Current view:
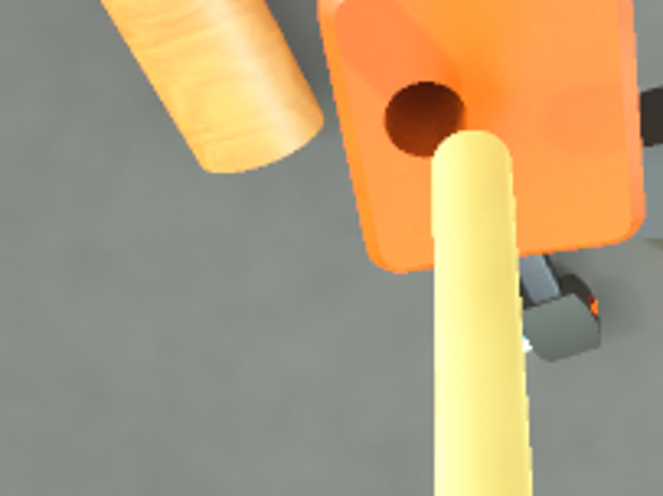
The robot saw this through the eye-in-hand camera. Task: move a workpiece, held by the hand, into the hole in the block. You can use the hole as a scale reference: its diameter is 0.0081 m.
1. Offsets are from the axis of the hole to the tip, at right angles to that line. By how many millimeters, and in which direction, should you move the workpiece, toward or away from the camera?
1.3 mm toward the camera

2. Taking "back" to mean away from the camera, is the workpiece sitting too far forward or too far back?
too far back

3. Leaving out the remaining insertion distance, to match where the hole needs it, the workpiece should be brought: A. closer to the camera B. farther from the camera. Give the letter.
A

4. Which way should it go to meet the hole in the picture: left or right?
Left
